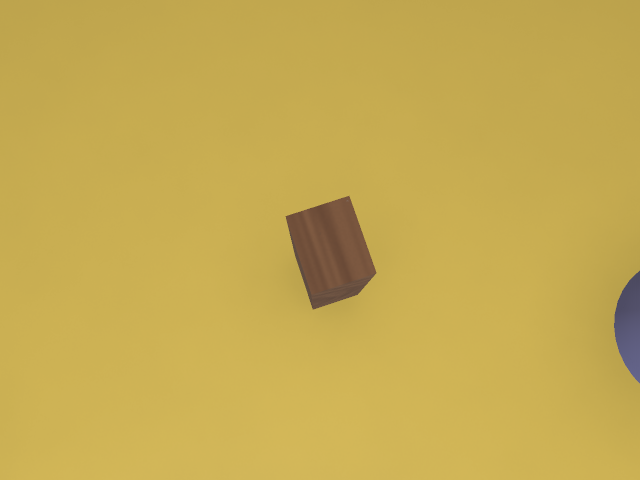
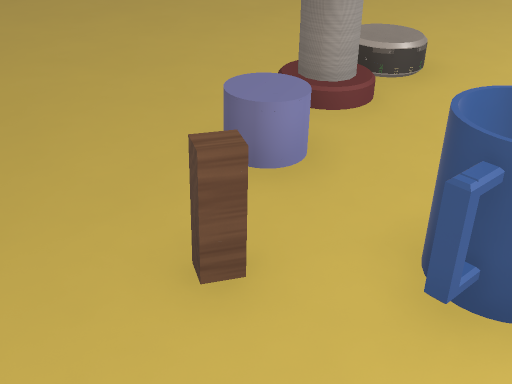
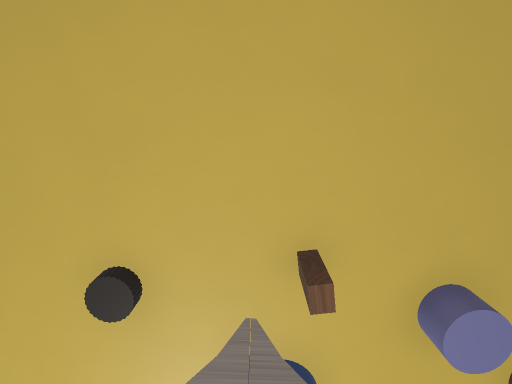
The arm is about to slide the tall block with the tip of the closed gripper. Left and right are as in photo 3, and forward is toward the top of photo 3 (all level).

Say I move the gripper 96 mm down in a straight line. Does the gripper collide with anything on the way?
No.
